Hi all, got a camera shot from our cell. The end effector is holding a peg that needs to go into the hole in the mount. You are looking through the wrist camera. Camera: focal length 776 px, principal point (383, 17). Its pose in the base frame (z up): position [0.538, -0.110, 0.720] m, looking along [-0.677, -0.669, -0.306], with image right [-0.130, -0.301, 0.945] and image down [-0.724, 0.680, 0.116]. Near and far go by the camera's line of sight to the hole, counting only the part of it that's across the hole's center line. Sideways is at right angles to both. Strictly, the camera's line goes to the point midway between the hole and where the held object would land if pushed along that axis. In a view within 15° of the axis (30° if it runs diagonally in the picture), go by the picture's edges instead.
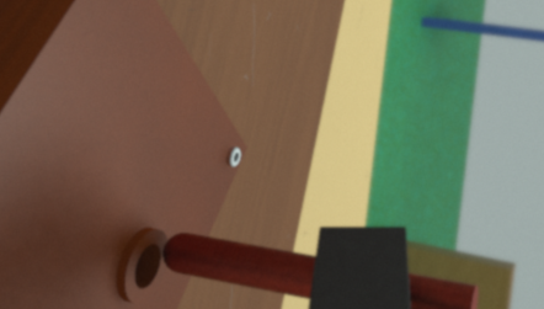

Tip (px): (165, 249)
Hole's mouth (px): (148, 266)
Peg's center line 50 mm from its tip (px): (414, 296)
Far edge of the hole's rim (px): (159, 268)
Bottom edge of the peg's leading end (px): (163, 258)
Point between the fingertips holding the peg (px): (363, 274)
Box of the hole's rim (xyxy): [134, 243, 161, 288]
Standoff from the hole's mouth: 1 mm
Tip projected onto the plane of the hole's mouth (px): (160, 248)
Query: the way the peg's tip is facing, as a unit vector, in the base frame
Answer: [0.00, 0.05, -1.00]
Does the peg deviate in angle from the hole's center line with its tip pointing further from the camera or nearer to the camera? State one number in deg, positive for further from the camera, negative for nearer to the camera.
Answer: -1
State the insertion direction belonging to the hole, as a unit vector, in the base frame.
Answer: [0.00, 0.00, -1.00]
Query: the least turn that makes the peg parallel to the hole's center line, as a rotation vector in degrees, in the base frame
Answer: [-3, 0, 0]
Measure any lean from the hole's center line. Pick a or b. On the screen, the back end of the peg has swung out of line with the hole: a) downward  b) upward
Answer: b
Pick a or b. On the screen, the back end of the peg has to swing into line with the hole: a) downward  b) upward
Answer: a
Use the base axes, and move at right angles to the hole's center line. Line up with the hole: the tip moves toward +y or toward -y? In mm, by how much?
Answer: +y, 4 mm
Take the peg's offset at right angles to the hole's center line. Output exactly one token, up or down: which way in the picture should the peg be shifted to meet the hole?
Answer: down
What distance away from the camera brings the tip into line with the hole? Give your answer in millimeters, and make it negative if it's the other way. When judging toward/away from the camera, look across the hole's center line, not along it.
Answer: -2
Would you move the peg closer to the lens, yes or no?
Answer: Yes
